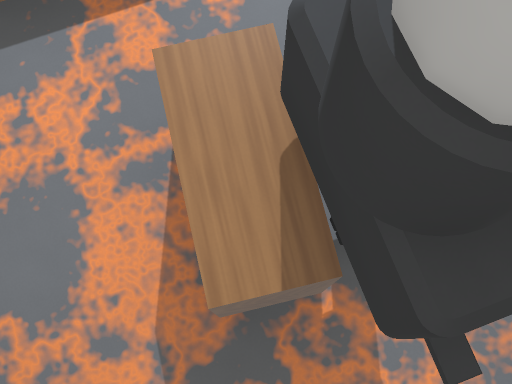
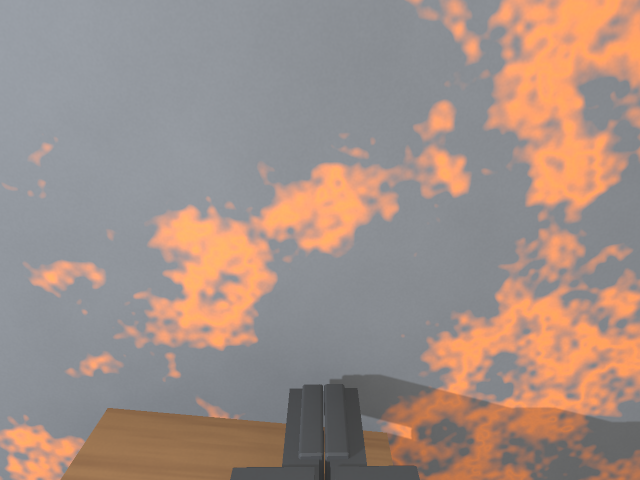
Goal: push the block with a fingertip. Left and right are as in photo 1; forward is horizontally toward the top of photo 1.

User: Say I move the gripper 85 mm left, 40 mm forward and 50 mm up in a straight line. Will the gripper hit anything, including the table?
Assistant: Yes.
